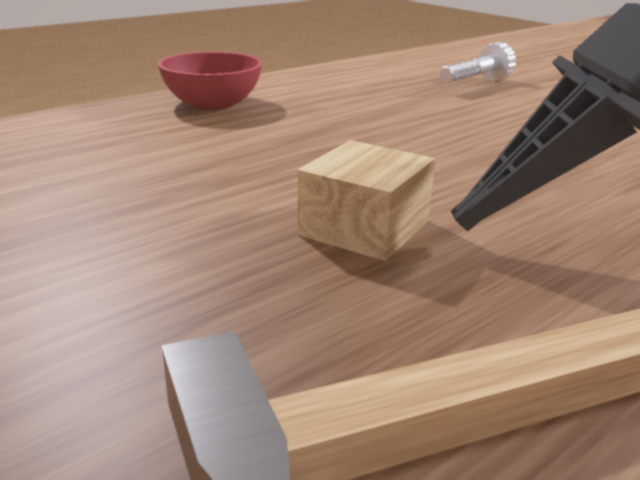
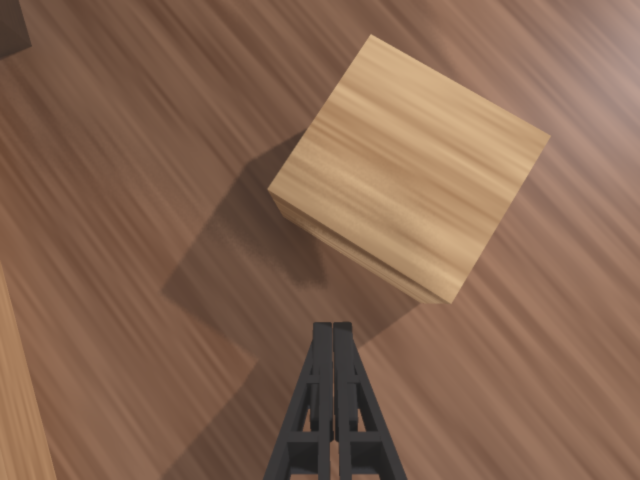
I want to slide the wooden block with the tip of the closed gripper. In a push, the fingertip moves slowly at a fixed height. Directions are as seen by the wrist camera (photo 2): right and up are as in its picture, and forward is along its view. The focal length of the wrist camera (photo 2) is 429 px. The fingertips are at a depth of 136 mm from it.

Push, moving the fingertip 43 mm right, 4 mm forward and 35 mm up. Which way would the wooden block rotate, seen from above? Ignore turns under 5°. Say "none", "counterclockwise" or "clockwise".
counterclockwise

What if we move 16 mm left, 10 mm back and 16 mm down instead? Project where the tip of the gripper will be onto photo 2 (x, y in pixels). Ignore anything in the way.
(279, 394)
